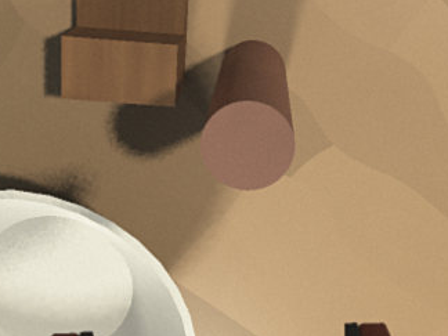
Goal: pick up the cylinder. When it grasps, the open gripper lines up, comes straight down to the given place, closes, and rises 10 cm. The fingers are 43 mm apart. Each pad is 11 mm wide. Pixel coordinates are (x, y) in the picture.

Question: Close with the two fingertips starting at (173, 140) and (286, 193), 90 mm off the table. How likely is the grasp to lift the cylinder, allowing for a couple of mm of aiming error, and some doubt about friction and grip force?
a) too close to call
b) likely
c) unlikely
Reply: a
